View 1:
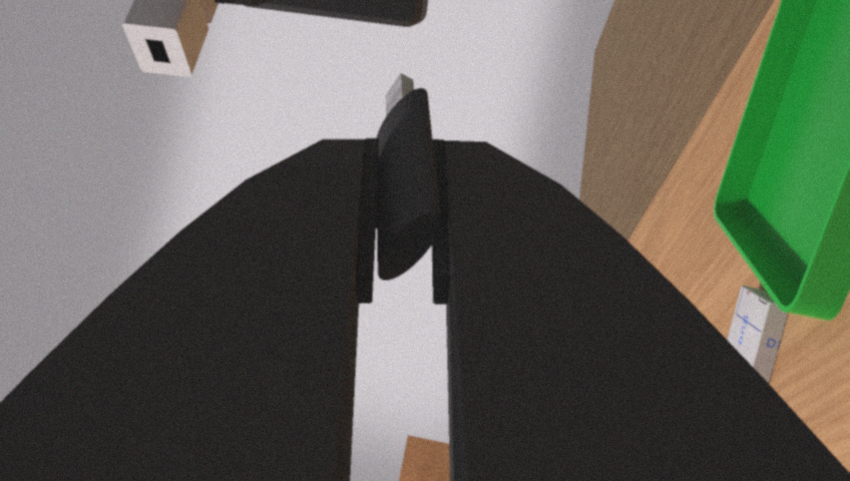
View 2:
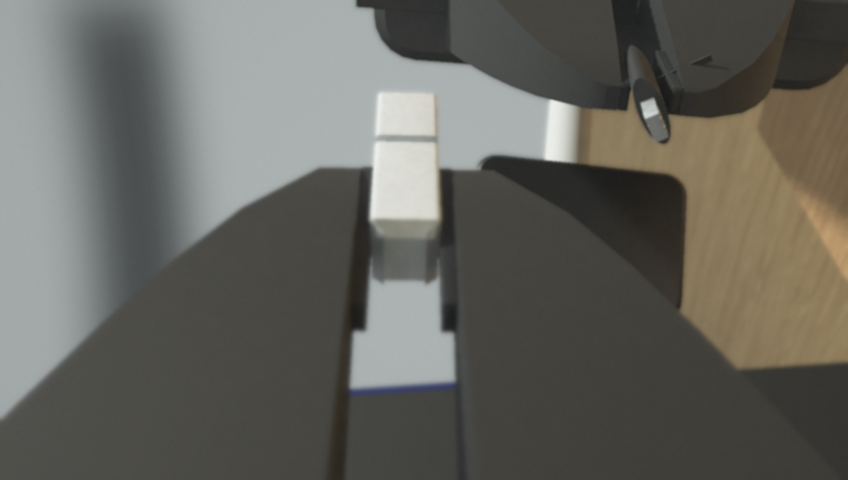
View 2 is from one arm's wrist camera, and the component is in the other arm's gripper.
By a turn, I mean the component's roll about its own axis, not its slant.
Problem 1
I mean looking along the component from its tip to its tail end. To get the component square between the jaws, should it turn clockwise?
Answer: yes
